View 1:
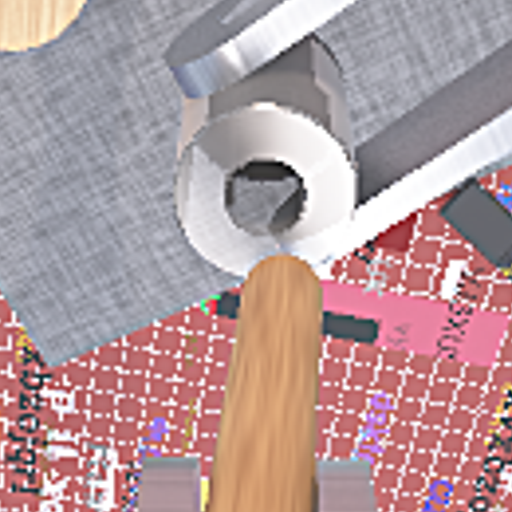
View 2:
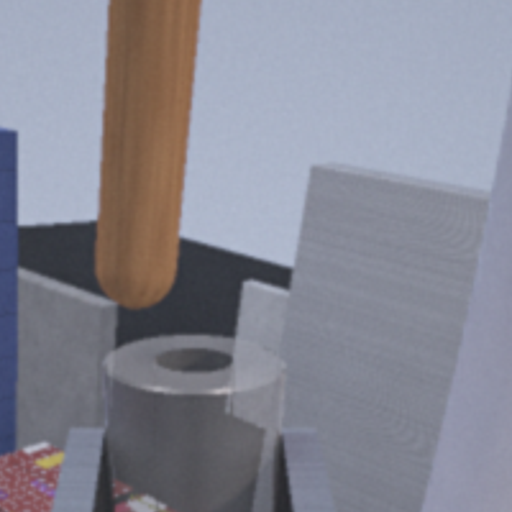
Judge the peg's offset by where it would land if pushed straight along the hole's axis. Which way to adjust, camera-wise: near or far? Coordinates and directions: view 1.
Near.
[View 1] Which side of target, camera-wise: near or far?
Far.
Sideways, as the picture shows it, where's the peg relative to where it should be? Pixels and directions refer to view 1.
Too far right
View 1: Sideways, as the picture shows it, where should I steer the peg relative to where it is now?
Further left
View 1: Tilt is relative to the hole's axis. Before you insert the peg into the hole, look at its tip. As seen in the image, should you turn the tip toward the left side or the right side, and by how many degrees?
The left side, 3 degrees
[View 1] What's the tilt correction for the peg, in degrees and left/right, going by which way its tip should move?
3° left
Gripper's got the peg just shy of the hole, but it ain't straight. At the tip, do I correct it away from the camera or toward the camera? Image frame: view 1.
Toward
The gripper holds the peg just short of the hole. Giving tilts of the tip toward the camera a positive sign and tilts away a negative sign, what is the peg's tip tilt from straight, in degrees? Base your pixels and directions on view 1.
-4°
